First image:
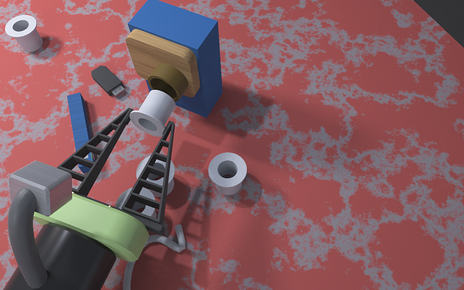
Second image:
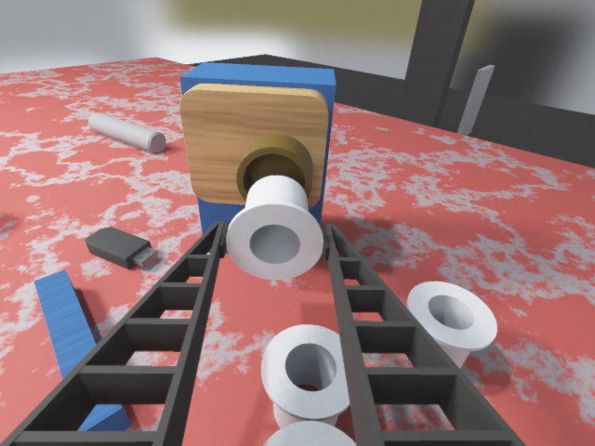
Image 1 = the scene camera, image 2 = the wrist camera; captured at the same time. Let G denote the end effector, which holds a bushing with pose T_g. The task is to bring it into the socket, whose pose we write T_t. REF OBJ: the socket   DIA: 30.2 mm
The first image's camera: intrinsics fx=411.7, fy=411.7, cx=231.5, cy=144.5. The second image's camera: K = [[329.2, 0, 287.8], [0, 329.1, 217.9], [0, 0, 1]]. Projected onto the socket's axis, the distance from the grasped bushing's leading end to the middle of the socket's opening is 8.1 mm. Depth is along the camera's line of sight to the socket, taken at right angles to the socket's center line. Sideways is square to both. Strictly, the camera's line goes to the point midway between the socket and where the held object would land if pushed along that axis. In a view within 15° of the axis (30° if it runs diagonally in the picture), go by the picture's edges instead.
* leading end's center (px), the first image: (162, 99)
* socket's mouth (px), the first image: (163, 89)
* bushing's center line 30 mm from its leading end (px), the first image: (148, 123)
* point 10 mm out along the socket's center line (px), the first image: (158, 96)
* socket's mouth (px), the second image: (274, 183)
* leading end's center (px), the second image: (277, 202)
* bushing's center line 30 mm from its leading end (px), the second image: (274, 242)
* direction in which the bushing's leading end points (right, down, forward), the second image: [0.00, -0.57, 0.82]
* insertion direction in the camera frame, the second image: [0.08, -0.56, 0.82]
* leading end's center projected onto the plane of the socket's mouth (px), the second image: (279, 193)
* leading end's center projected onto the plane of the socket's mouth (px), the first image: (166, 93)
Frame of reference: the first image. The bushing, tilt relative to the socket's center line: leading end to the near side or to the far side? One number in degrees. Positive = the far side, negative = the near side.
2
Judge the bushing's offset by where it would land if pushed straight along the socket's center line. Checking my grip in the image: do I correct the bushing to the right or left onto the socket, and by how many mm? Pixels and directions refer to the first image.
Left, 5 mm
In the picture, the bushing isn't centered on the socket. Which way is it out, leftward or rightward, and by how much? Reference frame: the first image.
Rightward, 5 mm
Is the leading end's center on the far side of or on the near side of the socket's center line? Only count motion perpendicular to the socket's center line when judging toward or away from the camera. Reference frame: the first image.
far side
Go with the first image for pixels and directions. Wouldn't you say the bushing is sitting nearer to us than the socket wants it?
No
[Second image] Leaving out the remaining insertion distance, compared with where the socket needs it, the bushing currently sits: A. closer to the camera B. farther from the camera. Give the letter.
B
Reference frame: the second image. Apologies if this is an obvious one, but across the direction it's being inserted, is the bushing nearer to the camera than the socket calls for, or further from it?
further
